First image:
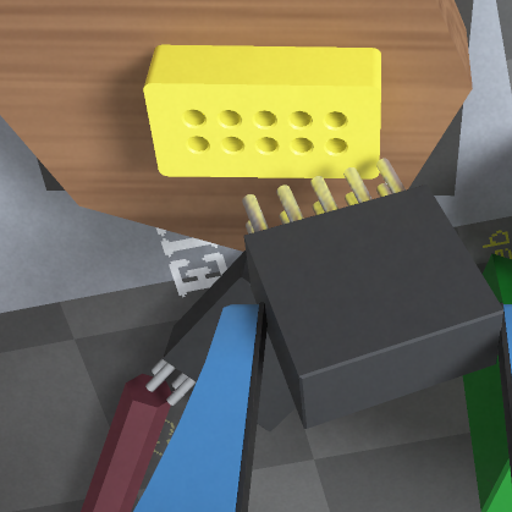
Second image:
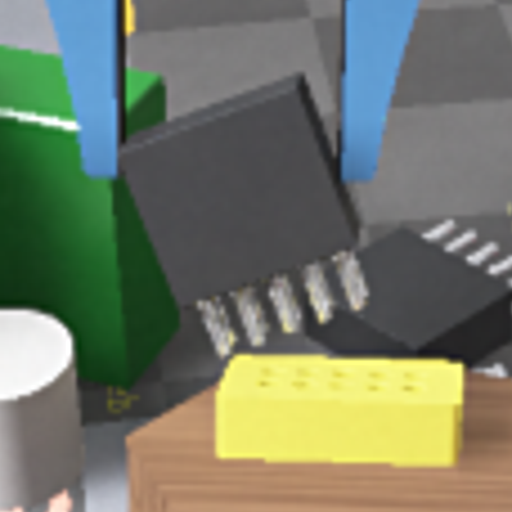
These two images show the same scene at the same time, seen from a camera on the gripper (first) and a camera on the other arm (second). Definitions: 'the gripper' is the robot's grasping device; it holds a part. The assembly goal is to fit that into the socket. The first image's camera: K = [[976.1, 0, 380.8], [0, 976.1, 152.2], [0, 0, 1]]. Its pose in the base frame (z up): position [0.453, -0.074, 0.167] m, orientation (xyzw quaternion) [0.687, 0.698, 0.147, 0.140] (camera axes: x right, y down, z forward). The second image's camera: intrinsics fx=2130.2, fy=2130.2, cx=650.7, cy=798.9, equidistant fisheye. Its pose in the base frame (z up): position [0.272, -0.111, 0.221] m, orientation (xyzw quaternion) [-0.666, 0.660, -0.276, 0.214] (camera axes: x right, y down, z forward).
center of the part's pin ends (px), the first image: (317, 193)
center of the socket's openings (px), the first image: (265, 133)
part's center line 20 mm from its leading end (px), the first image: (366, 293)
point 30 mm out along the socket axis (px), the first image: (244, 295)
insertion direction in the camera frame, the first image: [0.00, -0.68, 0.73]
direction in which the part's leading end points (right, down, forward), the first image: [-0.37, -0.63, 0.69]
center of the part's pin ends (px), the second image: (294, 324)
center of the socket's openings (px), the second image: (343, 379)
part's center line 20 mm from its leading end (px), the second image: (243, 197)
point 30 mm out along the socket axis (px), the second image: (347, 171)
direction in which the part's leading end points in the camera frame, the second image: [0.30, 0.81, 0.50]
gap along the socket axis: 5.7 mm
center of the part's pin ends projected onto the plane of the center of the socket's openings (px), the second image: (293, 362)
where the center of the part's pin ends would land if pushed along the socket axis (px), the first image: (319, 167)
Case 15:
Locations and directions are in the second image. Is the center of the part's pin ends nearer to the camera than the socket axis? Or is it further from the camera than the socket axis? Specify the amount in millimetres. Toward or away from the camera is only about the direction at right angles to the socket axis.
7.3 mm further
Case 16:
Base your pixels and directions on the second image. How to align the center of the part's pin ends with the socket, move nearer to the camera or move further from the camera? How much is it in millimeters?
7.3 mm nearer
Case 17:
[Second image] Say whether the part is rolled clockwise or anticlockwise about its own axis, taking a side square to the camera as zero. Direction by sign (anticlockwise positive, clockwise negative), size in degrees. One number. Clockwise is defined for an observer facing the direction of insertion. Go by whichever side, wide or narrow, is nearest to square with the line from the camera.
-11
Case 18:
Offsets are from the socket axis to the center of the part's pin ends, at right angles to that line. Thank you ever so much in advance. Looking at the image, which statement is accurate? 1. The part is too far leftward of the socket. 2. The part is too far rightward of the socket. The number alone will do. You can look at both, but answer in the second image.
1
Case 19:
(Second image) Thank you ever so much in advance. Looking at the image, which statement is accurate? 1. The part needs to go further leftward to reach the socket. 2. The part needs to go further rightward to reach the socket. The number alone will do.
2
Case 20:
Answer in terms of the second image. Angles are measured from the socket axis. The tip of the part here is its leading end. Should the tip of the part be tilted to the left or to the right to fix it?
The tip should be tilted to the left.
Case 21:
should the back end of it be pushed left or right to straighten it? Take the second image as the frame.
right
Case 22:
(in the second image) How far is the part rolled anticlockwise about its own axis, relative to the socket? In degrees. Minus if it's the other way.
1
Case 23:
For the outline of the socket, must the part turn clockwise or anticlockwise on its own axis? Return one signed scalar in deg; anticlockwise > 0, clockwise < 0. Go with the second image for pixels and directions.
-1
